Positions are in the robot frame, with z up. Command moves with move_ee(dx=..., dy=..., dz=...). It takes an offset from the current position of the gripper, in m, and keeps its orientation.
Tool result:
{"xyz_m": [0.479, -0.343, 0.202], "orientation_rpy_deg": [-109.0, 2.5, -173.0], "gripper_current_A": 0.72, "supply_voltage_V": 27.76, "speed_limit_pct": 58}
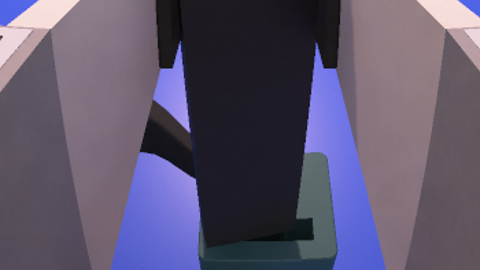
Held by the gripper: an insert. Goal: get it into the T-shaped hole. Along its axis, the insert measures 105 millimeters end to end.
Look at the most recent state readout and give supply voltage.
27.76 V

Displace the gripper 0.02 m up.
move_ee(dx=0.000, dy=0.000, dz=0.020)
